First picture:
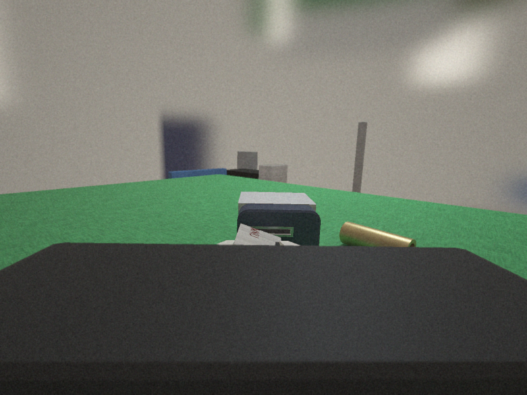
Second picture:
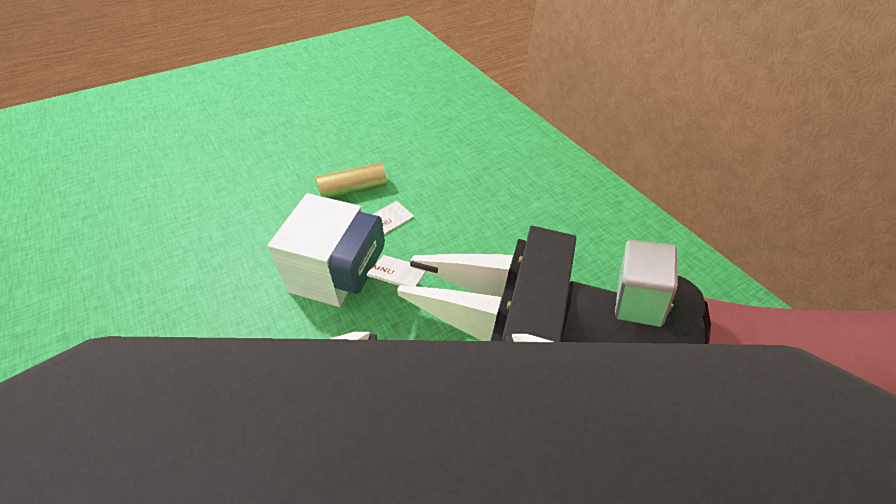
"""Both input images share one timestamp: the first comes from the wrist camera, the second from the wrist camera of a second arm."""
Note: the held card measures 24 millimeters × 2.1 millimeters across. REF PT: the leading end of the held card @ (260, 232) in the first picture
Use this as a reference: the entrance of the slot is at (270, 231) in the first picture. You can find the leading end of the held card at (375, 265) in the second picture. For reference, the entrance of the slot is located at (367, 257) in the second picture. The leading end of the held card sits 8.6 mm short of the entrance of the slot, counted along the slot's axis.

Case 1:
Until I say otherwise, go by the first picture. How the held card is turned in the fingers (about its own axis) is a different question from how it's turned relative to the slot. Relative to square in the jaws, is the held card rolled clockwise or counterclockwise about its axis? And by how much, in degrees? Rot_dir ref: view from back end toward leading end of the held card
Clockwise, 19°
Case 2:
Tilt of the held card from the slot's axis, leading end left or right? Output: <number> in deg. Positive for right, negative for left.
+2
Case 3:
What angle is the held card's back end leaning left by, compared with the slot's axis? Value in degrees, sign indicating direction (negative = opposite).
+2
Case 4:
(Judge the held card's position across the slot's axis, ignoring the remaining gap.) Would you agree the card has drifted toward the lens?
Yes
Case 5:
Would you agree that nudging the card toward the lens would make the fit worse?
Yes
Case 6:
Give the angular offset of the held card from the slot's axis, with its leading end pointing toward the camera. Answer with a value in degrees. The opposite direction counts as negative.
-1
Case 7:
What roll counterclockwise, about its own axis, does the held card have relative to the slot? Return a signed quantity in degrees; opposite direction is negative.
-19
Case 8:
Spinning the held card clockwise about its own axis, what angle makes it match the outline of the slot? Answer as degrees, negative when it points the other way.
-19
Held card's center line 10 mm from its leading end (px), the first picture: (259, 238)
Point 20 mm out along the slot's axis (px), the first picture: (272, 244)
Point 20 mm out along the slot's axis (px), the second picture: (395, 264)
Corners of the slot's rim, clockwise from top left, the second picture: (374, 243), (375, 245), (360, 272), (359, 270)
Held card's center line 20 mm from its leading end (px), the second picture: (403, 273)
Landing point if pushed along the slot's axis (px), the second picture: (363, 261)
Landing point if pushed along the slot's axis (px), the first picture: (259, 227)
